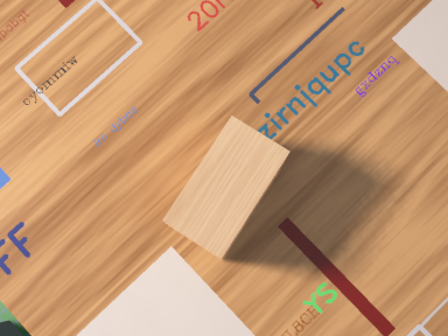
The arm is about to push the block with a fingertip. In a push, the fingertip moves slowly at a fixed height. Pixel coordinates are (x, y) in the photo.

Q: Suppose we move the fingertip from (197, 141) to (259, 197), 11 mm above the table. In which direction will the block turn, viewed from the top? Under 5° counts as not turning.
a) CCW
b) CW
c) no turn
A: b
